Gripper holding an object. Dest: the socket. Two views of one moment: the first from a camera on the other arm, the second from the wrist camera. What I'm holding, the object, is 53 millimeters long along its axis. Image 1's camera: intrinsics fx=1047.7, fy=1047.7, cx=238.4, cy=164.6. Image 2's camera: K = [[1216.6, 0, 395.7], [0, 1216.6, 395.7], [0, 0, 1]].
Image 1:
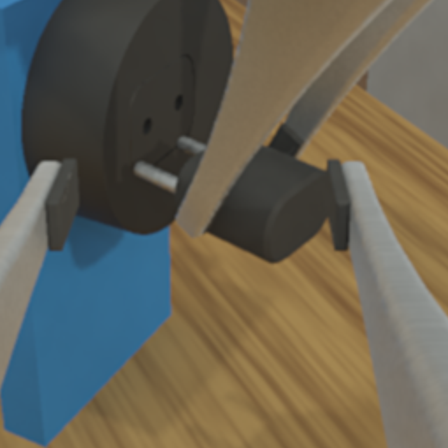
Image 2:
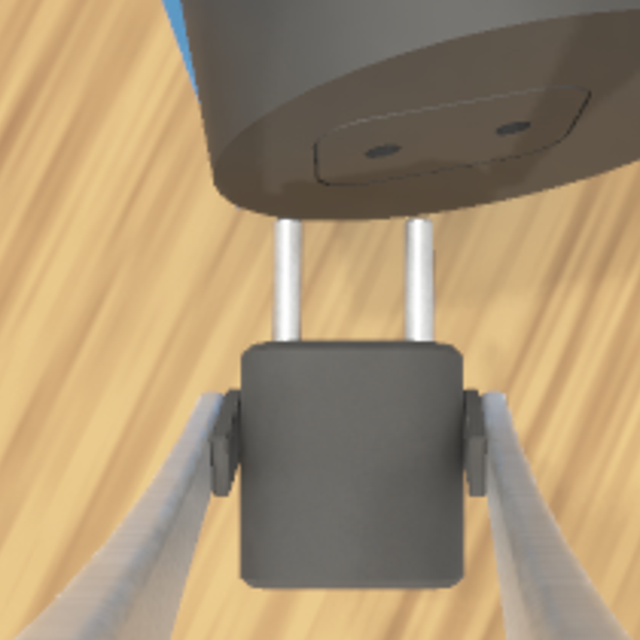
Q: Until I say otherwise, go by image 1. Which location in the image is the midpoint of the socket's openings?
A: (163, 114)
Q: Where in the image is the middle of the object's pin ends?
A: (159, 155)
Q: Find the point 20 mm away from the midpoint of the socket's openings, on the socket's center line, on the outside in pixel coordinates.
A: (219, 128)
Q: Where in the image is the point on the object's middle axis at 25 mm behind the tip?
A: (224, 183)
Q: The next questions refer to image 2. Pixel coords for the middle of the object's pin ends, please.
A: (353, 219)
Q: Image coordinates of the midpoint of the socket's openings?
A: (448, 139)
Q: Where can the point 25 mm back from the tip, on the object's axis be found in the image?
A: (352, 391)
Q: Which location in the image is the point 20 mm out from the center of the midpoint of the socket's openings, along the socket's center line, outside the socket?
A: (475, 275)
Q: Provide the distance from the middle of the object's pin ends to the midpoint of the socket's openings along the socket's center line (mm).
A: 8
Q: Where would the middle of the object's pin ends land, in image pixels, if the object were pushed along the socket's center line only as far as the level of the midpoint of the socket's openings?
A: (343, 168)
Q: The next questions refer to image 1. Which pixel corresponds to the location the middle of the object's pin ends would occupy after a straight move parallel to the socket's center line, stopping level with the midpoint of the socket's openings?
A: (137, 149)
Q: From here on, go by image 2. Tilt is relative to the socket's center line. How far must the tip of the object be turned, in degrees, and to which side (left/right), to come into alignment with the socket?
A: 11 degrees, left
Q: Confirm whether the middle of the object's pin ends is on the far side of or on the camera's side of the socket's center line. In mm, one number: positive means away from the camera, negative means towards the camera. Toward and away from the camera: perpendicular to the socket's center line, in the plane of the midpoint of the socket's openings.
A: 4
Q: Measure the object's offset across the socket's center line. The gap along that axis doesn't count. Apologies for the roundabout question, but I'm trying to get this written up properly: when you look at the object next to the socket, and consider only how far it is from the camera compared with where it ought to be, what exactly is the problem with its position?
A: It's too far from the camera
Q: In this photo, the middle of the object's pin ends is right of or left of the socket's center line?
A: left
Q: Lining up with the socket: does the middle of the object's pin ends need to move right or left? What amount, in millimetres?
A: 16 mm right
